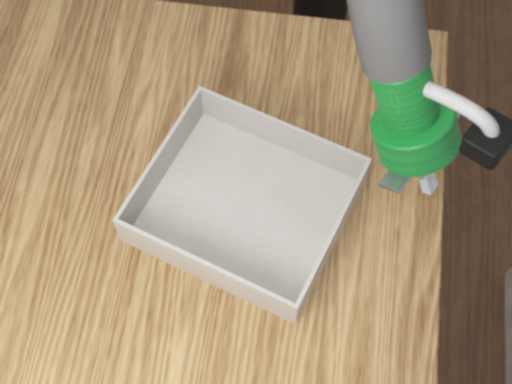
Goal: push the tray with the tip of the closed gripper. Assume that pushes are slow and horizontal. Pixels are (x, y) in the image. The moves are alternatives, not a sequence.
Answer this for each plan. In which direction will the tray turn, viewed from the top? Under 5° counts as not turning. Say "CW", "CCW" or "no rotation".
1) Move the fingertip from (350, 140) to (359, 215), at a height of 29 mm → CW
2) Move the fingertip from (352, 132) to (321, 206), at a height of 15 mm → CW
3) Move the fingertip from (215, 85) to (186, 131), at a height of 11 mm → CCW
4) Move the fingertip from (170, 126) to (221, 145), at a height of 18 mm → CW
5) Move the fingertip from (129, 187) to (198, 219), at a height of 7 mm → CCW
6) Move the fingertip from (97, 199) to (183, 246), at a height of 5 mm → CCW
